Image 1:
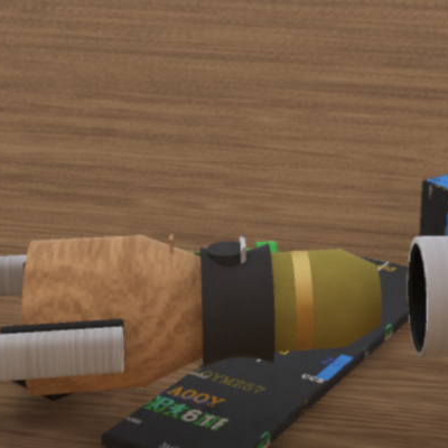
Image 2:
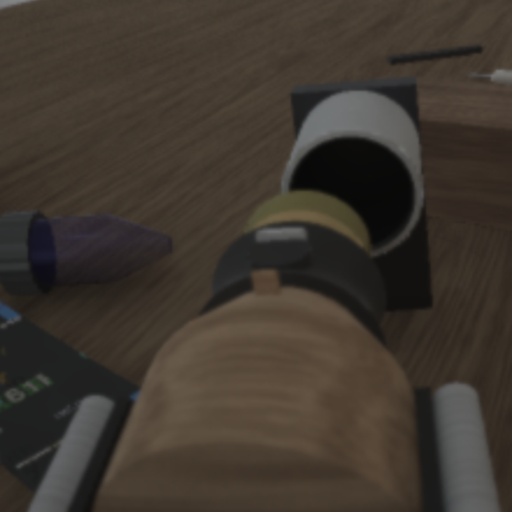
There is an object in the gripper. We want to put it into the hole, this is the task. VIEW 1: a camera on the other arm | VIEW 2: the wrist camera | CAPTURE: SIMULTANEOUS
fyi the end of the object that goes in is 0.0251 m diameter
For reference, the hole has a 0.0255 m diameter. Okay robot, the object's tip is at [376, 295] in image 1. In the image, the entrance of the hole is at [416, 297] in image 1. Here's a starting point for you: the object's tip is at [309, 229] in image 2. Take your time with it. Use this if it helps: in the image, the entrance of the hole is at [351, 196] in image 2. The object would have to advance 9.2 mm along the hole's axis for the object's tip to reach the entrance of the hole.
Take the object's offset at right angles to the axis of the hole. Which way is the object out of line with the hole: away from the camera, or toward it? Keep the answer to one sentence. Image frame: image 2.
It is out of line away from the camera.
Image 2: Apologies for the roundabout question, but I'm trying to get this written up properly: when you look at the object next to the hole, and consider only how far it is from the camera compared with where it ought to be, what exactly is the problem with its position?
It's too far from the camera
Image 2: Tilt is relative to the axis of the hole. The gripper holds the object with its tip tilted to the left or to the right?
The tip is tilted to the left.
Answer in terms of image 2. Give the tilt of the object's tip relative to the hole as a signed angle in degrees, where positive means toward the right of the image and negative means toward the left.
-2°
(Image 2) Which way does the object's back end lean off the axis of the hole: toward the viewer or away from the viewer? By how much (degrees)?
1° away
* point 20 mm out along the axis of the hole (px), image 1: [339, 299]
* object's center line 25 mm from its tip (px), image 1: [281, 301]
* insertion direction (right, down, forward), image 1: [0.99, 0.01, 0.15]
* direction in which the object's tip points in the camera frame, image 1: [0.99, -0.02, 0.17]
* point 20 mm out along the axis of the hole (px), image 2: [345, 236]
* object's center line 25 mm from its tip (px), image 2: [299, 290]
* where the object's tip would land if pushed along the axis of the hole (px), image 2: [314, 211]
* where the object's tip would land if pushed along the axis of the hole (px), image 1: [410, 294]
